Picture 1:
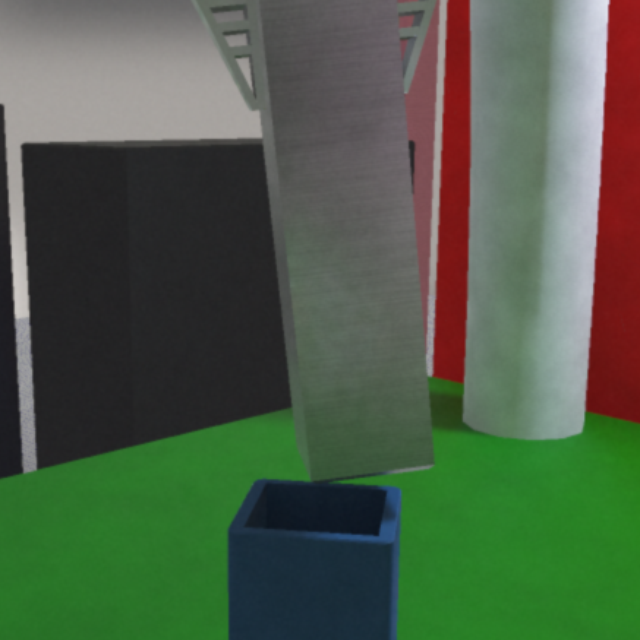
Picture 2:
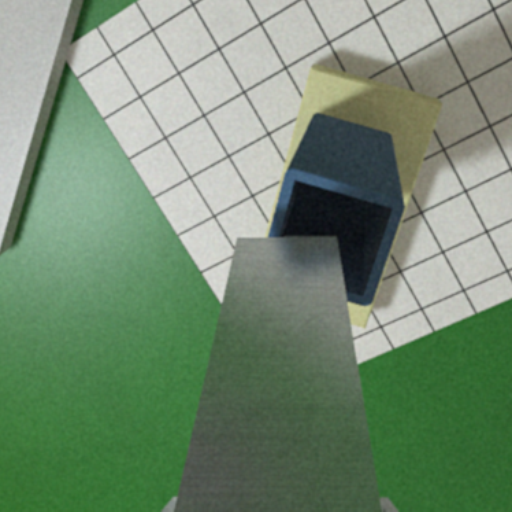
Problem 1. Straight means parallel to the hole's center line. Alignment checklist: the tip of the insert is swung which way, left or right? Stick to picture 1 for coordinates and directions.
right
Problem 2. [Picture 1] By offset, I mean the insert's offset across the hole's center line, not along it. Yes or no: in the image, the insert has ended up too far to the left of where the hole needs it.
No
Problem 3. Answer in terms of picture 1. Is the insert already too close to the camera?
No
